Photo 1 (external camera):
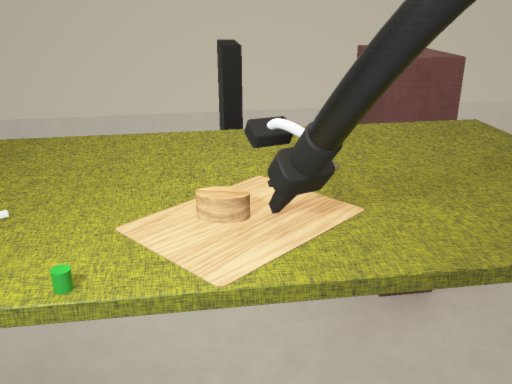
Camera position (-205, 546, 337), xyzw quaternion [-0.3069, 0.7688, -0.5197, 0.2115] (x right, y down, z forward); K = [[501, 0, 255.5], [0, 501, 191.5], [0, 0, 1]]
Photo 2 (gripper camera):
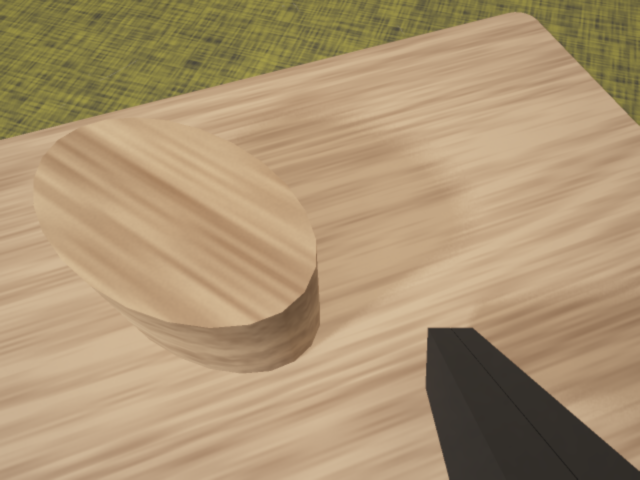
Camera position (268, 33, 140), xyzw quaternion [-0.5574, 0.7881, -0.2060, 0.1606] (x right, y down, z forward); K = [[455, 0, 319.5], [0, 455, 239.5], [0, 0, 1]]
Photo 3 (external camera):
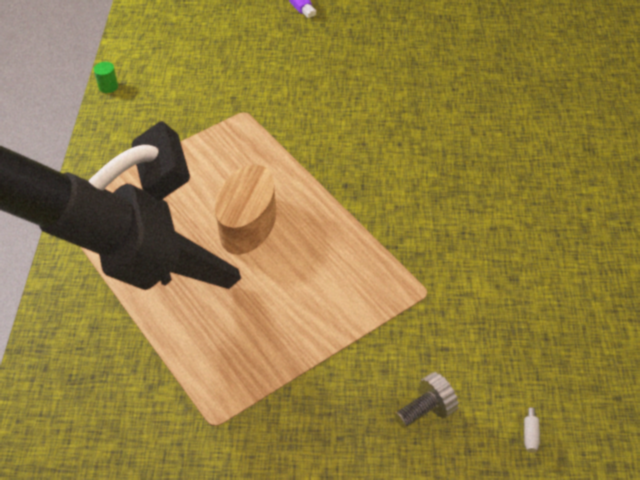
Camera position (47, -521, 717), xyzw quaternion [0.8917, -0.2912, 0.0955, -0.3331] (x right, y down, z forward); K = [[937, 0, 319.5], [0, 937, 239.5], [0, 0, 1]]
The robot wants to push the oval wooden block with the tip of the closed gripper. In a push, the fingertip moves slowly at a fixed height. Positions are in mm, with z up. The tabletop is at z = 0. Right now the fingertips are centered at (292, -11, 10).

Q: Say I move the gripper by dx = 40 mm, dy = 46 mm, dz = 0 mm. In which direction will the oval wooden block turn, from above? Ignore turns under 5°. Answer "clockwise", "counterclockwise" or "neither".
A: neither

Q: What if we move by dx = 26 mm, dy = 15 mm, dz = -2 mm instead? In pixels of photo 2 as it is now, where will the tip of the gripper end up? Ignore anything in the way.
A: (364, 296)

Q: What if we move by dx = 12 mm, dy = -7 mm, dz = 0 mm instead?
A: (449, 309)
